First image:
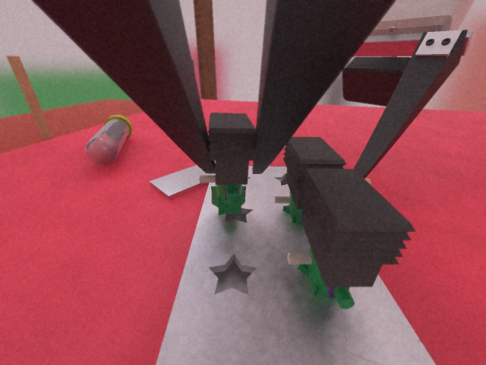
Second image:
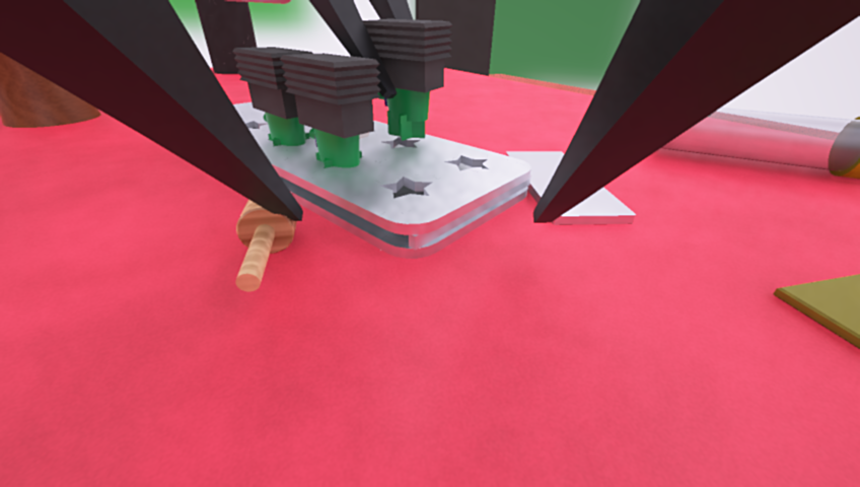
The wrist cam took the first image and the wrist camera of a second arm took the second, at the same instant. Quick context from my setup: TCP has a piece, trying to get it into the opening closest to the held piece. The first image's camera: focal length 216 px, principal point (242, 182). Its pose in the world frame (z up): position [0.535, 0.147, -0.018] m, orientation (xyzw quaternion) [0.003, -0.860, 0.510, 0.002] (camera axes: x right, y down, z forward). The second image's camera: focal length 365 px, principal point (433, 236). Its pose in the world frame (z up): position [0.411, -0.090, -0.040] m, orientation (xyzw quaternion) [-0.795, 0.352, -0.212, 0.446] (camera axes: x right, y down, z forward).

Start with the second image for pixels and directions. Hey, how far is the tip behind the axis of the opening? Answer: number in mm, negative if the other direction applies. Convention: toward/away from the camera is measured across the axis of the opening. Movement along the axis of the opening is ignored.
2

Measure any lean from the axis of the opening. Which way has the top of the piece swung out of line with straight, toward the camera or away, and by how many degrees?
Toward the camera, 2°

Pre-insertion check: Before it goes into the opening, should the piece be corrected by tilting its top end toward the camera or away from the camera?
Its top end should be tilted 2° away from the camera.

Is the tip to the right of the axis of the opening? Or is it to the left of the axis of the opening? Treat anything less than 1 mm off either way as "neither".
Right

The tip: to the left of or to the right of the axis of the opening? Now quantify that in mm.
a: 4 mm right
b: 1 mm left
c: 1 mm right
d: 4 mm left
a

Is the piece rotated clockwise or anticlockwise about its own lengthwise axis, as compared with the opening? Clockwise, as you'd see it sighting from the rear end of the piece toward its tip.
Anticlockwise

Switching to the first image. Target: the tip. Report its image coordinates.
(228, 206)

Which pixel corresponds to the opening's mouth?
(235, 213)

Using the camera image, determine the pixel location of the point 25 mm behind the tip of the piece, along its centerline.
(229, 167)

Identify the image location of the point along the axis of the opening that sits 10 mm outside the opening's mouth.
(235, 198)

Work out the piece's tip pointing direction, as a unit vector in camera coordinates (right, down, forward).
[-0.05, 0.88, 0.47]

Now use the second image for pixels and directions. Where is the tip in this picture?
(408, 134)

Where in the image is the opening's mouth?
(401, 143)

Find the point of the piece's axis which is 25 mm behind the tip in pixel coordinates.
(407, 82)

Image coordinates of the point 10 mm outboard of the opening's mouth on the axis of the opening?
(401, 123)

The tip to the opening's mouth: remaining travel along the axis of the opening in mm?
4 mm

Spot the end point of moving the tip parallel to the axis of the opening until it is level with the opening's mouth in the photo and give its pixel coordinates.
(408, 141)

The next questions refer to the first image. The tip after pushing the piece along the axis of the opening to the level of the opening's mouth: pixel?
(228, 211)

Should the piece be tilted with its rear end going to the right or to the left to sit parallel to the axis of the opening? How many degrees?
Left, 2°

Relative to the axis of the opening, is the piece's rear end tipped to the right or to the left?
Right

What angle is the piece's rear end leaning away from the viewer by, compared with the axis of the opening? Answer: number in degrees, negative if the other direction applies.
1
